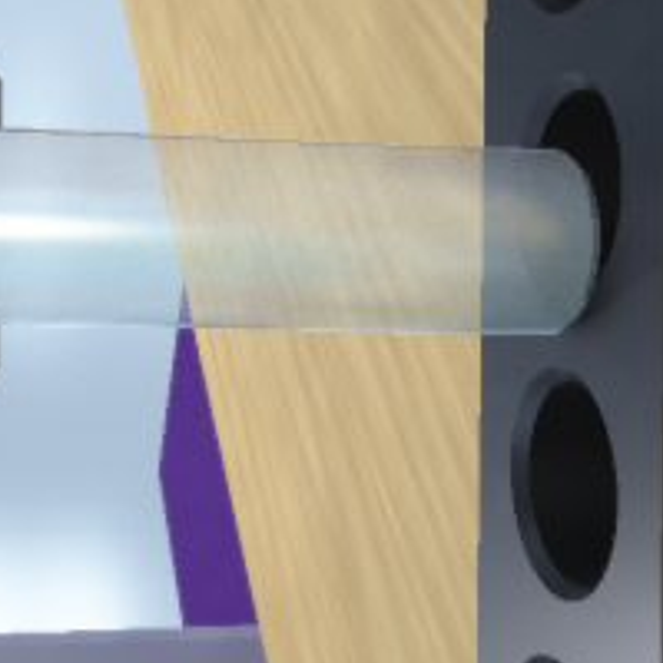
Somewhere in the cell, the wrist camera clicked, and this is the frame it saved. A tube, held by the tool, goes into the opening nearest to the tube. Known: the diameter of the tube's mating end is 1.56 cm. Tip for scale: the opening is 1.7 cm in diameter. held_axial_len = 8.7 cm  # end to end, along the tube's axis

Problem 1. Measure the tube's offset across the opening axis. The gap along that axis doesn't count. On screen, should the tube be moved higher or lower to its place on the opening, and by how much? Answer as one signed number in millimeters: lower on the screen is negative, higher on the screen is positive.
+4.5 mm
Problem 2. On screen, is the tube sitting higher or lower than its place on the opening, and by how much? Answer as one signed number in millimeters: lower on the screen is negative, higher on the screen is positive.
-4.5 mm
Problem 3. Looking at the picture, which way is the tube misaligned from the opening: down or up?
Down
